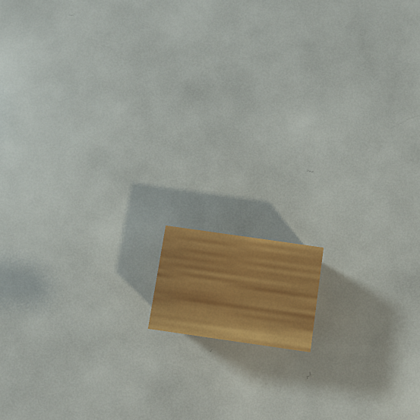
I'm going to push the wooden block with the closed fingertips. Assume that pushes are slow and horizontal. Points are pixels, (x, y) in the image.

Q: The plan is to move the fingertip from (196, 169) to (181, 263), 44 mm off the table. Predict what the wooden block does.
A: It slides, and turns counterclockwise by about 30° (seen from above).
